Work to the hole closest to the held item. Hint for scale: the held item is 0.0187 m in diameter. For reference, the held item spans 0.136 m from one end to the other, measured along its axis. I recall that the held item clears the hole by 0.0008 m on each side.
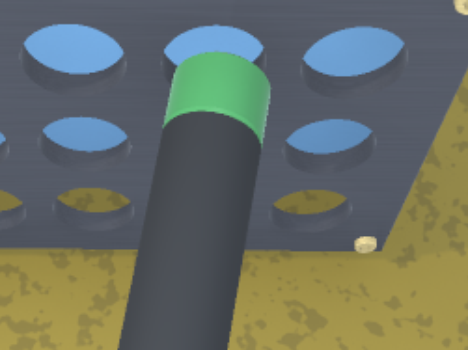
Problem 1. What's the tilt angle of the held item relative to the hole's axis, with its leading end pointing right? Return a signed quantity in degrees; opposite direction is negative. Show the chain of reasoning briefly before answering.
Leading end at (222, 82)
50 mm back along its center line: (178, 321)
If it were straight, that would be at (225, 325)
The difference has a component of 47.3 px left
At about 5.74 px/mm, that's 47.3 / 5.74 = 8.2 mm
Its back end leans asin(8.2 / 50) = 9° that way, so its leading end points right
Answer: +9
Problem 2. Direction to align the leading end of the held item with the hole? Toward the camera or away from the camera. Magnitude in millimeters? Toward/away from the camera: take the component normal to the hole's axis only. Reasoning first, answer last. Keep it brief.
Leading end at (222, 82), hole at (213, 63)
Gap along the axis ≈ 3.8 mm
Pushed straight in, it lands at (222, 65)
Its miss has a component of 2.5 px away from the camera
Scale that way ≈ 3.56 px/mm
Offset = 2.5 / 3.56 = 0.7 mm
Answer: toward, 0.7 mm
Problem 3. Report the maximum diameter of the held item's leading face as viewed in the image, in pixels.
88 px
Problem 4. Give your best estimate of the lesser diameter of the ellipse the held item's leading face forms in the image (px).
58 px
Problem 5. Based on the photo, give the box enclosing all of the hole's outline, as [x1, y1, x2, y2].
[161, 25, 266, 97]
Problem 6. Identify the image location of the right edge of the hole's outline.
(266, 61)
